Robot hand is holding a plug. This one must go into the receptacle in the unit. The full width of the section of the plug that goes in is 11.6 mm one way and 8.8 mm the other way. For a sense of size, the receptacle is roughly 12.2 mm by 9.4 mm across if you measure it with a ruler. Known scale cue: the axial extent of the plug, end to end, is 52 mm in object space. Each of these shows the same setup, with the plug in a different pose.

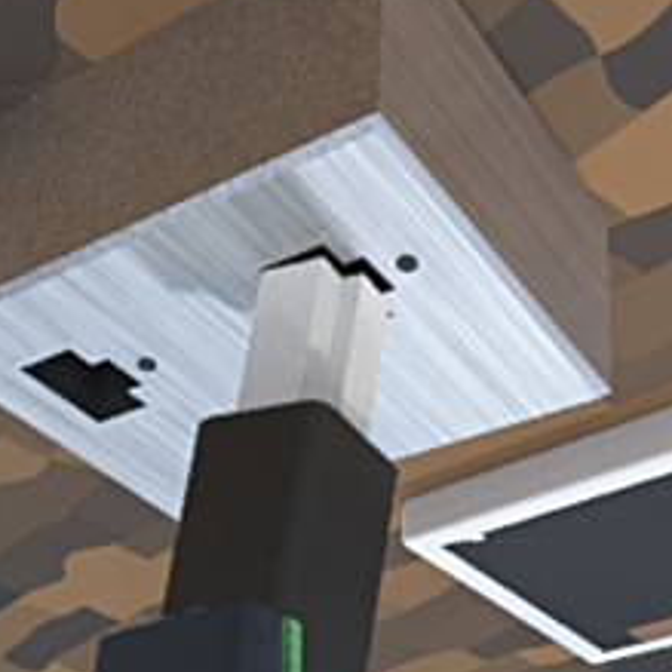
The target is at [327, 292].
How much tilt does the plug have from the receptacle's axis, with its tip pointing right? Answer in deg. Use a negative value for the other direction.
6
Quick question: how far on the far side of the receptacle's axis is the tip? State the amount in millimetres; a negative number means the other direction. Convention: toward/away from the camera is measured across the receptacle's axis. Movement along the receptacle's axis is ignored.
0
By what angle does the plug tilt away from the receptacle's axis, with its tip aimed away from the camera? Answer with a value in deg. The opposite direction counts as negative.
-4
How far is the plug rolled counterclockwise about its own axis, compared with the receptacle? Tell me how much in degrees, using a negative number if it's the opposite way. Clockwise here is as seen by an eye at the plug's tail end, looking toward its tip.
-3
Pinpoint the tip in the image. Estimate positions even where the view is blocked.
[326, 298]
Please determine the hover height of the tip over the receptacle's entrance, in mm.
1

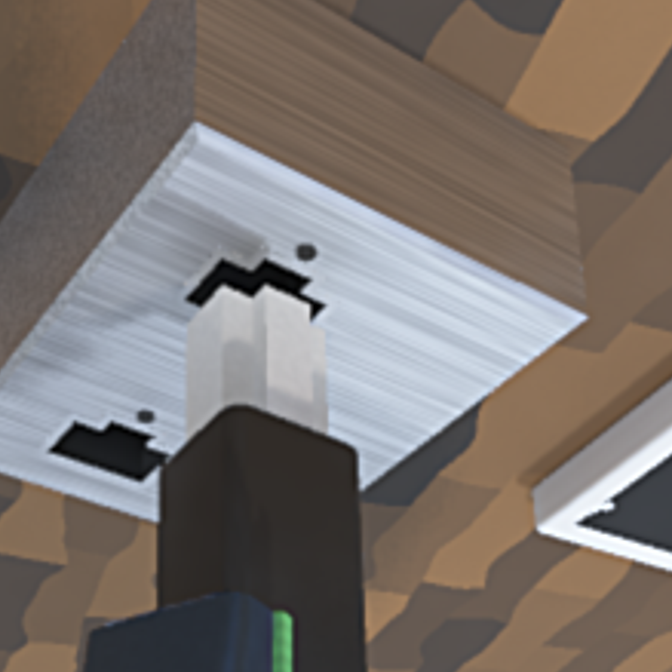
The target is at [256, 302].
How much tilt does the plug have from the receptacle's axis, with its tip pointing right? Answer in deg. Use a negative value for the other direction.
0
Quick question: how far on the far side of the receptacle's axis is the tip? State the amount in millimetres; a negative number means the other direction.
0
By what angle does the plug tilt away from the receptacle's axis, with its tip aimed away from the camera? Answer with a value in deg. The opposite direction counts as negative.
0
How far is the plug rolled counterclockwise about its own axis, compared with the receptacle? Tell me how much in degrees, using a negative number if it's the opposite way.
0
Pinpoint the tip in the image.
[256, 325]
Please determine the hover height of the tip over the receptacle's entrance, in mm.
3

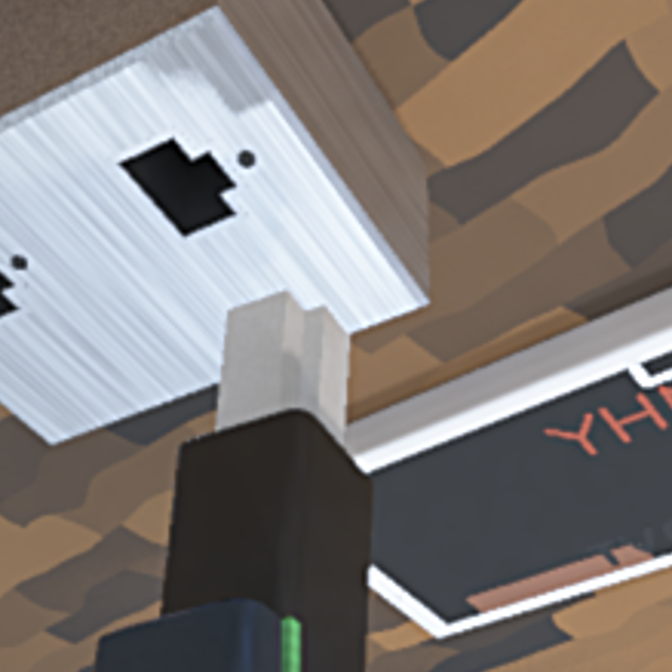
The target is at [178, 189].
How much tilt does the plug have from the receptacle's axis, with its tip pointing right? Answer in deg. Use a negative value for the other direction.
2
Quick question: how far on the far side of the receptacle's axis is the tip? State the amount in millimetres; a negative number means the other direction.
-6
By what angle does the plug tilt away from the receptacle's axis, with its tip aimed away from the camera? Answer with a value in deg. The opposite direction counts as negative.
-1
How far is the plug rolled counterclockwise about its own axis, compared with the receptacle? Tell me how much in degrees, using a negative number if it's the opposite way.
-1
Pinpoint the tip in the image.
[287, 334]
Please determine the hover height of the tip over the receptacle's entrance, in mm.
24
